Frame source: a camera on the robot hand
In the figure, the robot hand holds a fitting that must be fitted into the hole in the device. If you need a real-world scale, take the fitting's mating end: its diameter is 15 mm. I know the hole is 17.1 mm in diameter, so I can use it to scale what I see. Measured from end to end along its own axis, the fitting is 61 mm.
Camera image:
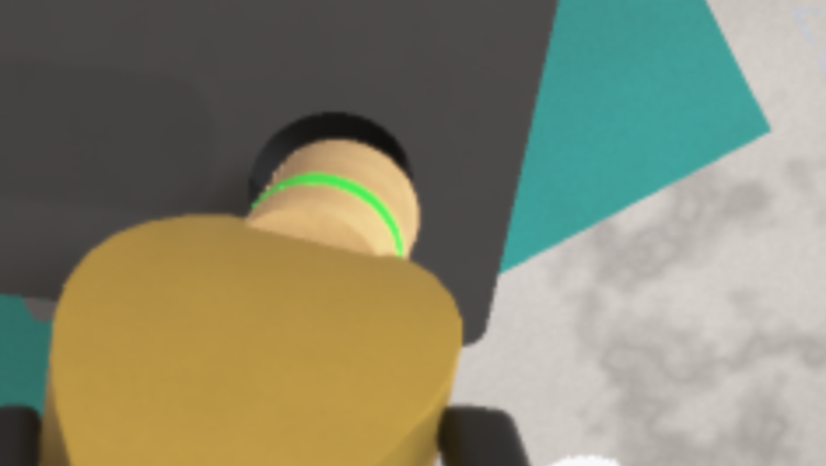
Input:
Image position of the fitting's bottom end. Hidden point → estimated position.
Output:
[343, 209]
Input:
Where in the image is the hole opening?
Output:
[330, 190]
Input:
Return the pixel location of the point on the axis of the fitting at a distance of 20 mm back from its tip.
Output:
[298, 295]
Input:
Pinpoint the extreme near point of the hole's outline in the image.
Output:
[312, 114]
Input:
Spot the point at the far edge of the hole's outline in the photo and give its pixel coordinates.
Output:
[348, 262]
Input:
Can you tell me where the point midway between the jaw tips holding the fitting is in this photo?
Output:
[238, 426]
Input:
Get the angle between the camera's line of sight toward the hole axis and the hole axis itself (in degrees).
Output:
23
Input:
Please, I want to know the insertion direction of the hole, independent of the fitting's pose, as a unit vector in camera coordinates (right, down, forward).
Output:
[0.00, -0.40, 0.92]
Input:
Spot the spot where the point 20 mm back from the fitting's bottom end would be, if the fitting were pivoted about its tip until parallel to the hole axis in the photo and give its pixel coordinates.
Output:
[365, 297]
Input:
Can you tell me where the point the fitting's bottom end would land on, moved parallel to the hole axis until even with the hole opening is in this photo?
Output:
[332, 166]
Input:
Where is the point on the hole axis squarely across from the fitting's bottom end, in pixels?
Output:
[341, 233]
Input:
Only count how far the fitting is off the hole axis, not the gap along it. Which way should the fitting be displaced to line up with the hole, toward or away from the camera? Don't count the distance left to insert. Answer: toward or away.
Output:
away
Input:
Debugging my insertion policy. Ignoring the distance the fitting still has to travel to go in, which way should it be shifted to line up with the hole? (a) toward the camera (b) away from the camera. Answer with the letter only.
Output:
b
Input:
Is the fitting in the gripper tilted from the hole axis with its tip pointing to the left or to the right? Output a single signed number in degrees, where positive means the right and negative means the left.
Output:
+16
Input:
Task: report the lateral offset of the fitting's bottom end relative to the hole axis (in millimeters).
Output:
2.6
